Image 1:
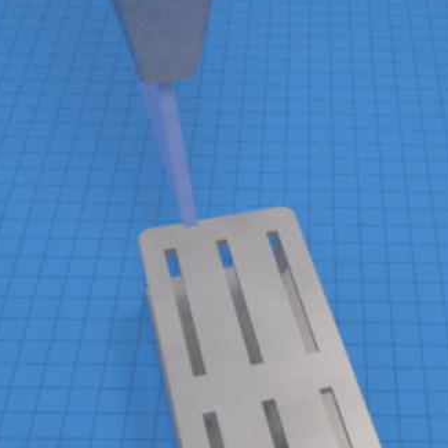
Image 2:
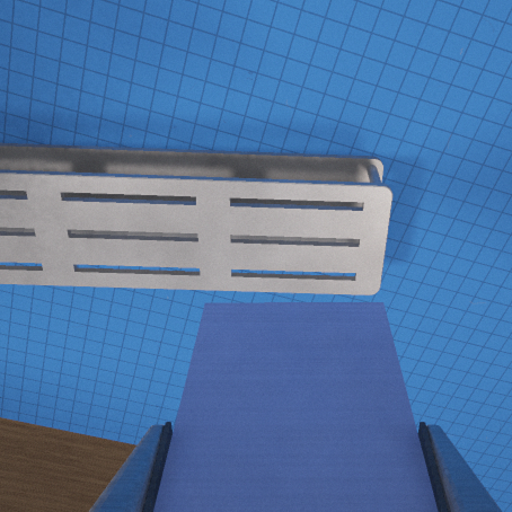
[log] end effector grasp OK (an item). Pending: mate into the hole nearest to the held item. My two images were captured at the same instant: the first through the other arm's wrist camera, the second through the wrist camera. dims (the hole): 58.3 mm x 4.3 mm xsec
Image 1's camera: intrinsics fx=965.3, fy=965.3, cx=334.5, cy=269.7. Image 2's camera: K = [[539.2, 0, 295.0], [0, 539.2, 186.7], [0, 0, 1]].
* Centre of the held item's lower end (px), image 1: x=169, y=159
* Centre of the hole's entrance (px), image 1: x=183, y=308
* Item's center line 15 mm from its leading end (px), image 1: x=161, y=119
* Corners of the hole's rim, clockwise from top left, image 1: x=163, y=249, x=175, y=247, x=206, y=374, x=193, y=377
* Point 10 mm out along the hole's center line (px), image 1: x=181, y=289
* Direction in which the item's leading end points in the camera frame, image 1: [0.02, 0.67, 0.74]
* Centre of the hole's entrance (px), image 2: x=296, y=204
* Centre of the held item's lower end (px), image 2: x=294, y=306
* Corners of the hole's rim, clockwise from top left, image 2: x=229, y=197, x=364, y=202, x=363, y=210, x=229, y=206
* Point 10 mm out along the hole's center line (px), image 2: x=296, y=216
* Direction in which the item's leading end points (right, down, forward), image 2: [-0.01, -0.40, 0.92]
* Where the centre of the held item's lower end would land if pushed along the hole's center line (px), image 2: x=294, y=205
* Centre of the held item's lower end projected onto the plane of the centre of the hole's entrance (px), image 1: x=186, y=310
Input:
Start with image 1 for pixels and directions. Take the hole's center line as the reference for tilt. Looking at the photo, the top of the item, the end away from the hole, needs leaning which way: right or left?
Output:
right
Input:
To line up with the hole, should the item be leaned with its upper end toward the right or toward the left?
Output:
Its upper end should be leaned toward the right.
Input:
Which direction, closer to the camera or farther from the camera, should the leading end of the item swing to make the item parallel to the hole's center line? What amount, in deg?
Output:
0 deg
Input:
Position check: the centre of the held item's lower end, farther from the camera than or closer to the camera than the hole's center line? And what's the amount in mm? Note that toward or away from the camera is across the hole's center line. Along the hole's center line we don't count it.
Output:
1 mm closer
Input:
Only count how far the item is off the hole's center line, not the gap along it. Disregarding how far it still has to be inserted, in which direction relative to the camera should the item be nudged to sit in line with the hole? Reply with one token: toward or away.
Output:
away
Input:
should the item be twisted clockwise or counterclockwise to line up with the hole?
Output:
clockwise
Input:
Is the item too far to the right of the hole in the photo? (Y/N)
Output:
Y
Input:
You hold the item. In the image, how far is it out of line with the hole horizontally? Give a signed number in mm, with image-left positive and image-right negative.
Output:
-1 mm
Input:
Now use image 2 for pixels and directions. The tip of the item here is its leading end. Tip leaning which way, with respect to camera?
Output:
Away from the camera.
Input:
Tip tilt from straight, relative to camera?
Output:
3° away from the camera.
